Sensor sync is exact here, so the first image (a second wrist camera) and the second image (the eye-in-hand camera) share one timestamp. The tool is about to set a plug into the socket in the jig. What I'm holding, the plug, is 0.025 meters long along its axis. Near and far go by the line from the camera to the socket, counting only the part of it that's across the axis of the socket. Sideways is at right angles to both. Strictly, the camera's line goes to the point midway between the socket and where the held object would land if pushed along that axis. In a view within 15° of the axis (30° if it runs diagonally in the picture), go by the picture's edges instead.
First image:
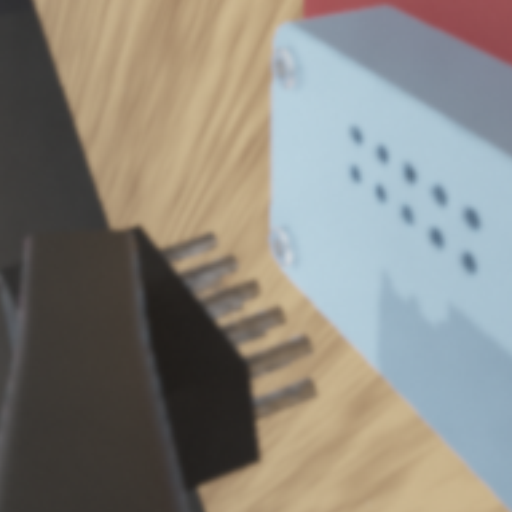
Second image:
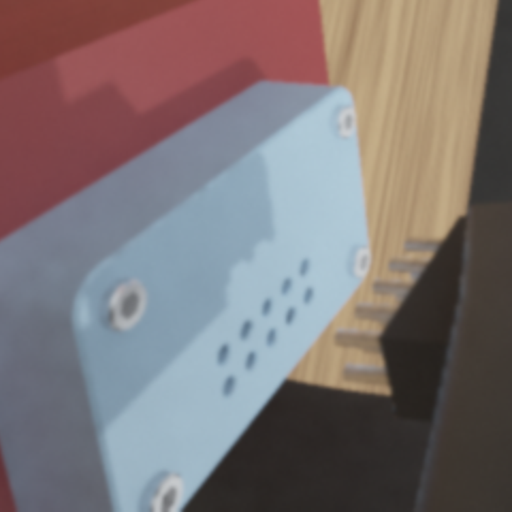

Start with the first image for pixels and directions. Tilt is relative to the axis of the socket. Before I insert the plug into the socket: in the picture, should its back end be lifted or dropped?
Lifted
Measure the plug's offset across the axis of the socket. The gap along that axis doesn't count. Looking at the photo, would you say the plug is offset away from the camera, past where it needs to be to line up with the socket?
Yes
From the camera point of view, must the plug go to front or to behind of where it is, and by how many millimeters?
To front, 3.2 mm
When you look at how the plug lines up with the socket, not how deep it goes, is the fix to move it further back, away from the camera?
No
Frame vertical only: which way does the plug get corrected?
Toward the top
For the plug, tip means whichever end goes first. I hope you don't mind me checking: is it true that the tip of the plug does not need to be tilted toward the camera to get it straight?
Yes
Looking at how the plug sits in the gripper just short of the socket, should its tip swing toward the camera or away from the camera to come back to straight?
Its tip should swing 3.6° away from the camera.
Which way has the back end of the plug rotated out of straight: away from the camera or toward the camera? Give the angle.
Away from the camera, 3.6°
